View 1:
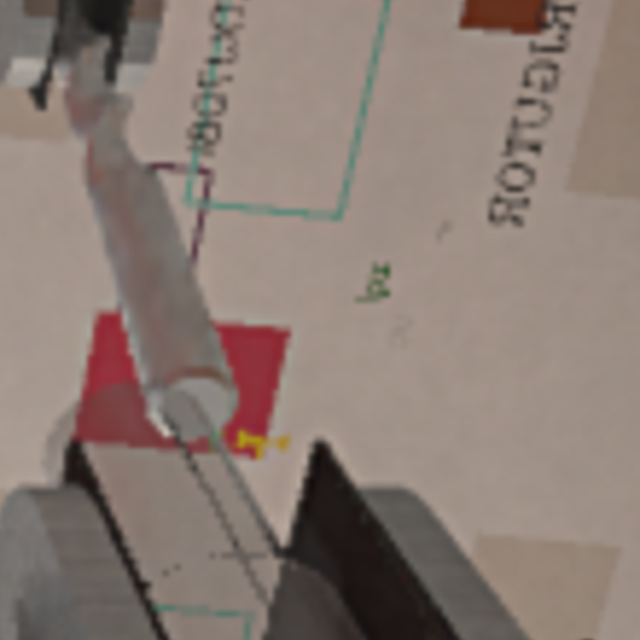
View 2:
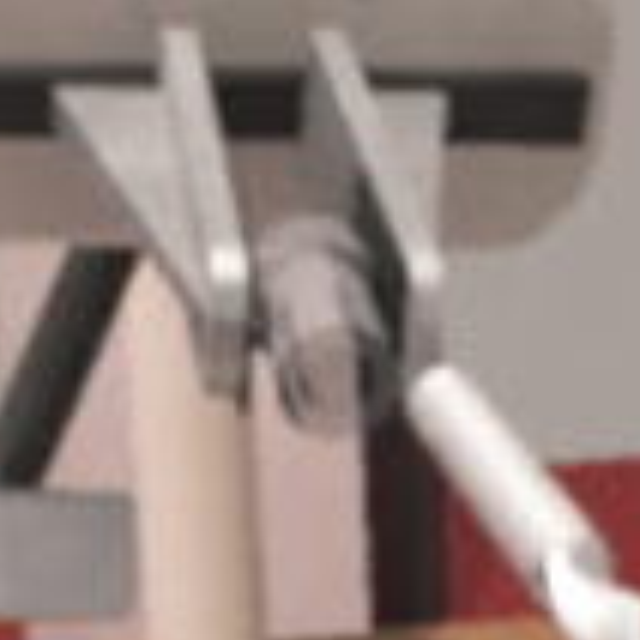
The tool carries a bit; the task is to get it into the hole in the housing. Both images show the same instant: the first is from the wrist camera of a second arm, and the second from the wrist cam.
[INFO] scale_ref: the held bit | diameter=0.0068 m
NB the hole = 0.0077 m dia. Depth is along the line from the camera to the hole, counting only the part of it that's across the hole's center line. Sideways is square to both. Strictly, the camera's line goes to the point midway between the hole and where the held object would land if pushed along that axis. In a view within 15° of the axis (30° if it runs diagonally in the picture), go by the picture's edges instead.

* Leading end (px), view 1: (194, 407)
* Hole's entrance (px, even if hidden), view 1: (128, 453)
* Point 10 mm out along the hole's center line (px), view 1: (93, 381)
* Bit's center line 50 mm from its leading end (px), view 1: (109, 141)
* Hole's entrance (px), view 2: (337, 383)
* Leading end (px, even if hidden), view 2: (439, 399)
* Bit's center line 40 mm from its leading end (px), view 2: (586, 592)
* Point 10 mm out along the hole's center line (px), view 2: (350, 421)
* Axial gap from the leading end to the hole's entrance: 10.3 mm
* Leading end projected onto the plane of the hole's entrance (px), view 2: (422, 360)
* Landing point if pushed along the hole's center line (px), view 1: (236, 482)
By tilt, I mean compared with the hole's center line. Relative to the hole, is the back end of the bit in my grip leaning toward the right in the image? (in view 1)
Yes
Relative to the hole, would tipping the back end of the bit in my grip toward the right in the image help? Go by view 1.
No
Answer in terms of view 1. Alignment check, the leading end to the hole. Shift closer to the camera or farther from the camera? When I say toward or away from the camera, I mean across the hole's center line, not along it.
Closer
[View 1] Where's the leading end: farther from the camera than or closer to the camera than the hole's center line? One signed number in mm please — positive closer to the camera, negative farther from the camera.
-6.6
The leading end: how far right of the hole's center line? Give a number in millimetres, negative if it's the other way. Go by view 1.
5.8
